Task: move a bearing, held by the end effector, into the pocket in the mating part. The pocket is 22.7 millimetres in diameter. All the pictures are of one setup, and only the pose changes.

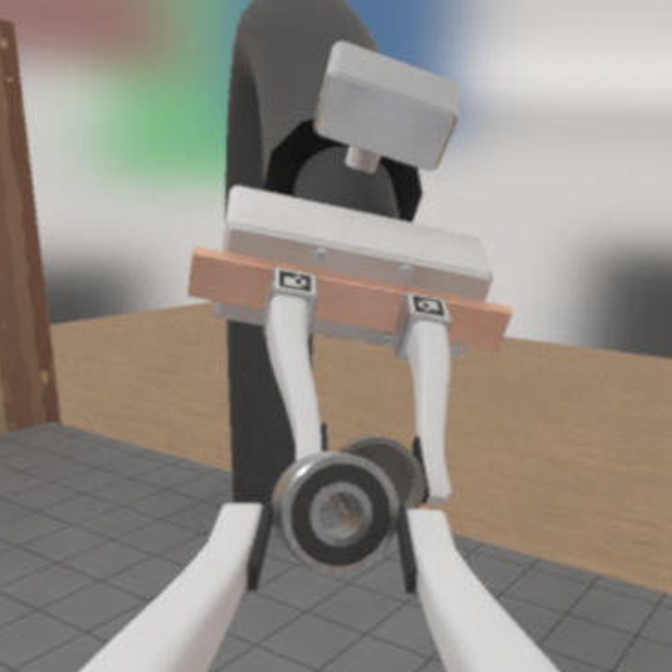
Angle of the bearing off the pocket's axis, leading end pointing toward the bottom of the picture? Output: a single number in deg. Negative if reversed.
-1.1
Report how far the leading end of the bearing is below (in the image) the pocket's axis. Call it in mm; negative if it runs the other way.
-1.0
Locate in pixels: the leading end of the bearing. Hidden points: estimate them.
(327, 508)
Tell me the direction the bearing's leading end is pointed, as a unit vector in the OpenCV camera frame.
[-0.36, -0.04, 0.93]
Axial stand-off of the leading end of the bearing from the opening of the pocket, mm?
Hard to tell when looking along the axis: roughly 63 to 87 mm. A look from the side would help.

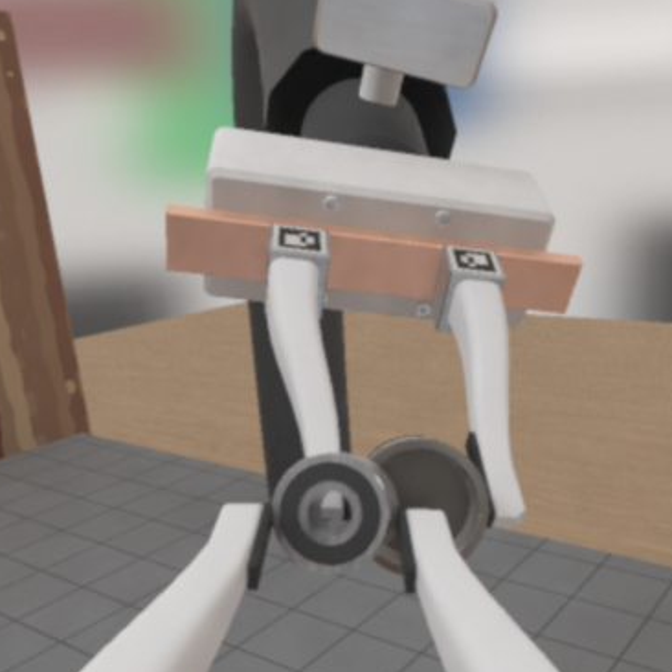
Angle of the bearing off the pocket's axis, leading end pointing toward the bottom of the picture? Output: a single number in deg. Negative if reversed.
2.5
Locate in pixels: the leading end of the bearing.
(342, 509)
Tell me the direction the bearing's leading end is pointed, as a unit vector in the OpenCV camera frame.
[0.12, 0.01, 0.99]
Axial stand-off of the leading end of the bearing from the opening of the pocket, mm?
Hard to tell when looking along the axis: roughly 0 to 13 mm. A look from the side would help.

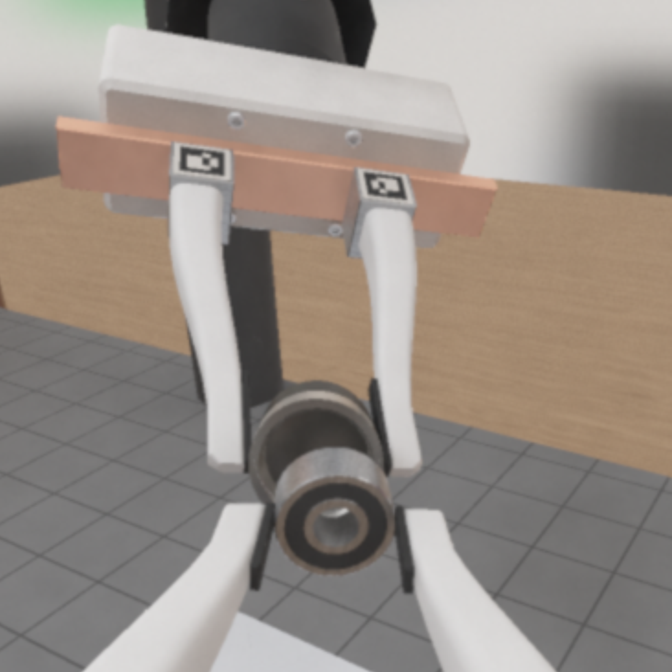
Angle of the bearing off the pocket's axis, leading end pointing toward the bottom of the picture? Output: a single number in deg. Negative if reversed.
-15.2
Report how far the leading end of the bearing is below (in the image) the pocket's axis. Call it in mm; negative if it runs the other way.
4.0
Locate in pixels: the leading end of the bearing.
(333, 498)
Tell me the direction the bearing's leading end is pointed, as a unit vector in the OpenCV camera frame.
[-0.15, -0.45, 0.88]
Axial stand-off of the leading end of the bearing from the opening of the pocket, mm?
Hard to tell when looking along the axis: roughly 6 to 24 mm. A look from the side would help.
